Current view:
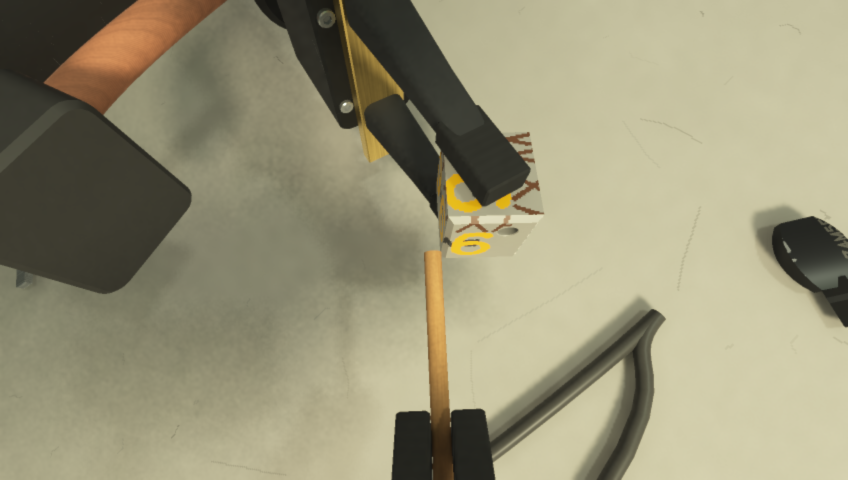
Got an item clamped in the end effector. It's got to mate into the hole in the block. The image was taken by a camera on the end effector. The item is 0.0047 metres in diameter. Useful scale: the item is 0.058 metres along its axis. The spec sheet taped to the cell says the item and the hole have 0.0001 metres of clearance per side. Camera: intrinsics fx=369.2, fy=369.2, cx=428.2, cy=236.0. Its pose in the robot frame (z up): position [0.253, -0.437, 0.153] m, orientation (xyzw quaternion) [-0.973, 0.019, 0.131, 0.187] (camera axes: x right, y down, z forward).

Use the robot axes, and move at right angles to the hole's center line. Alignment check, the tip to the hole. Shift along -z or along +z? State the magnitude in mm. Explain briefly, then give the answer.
Move right ≈ 19.6 mm, along [0.99, 0.06, -0.13]
Move to the far side ≈ -8.9 mm, along [-0.13, -0.01, -0.99]
z: 19.6 × -0.13 + -8.9 × -0.99 = 6.3 mm
So: +z, 6.3 mm
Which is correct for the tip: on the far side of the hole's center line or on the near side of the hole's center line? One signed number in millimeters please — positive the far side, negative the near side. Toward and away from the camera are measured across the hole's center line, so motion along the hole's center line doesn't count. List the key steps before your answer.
Tip at (432, 252), hole at (507, 232)
Gap along the axis ≈ 0.4 mm
Pushed straight in, it lands at (432, 251)
Its miss has a component of 12.6 px to the far side
Scale that way ≈ 1.41 px/mm
Offset = 12.6 / 1.41 = 8.9 mm
So: 8.9
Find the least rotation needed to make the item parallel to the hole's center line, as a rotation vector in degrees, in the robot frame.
[-6, 0, 2]
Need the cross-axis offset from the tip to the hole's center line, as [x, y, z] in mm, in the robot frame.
[20.6, 1.2, 6.2]
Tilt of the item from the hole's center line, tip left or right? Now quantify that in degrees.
right, 1°
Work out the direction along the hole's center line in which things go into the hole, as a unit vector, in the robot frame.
[-0.06, 1.00, 0.00]
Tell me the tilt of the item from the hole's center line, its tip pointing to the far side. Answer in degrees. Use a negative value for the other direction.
-6
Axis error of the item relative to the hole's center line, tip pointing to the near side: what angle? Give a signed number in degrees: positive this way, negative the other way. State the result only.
6
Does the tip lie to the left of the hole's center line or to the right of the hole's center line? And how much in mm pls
left, 19.6 mm
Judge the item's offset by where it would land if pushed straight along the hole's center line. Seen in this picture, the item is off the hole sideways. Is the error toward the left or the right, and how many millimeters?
Toward the left, 19.6 mm
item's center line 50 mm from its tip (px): (442, 460)
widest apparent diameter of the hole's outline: 21 px
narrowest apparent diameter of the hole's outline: 8 px
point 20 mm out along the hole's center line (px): (519, 314)
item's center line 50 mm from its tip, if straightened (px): (443, 466)
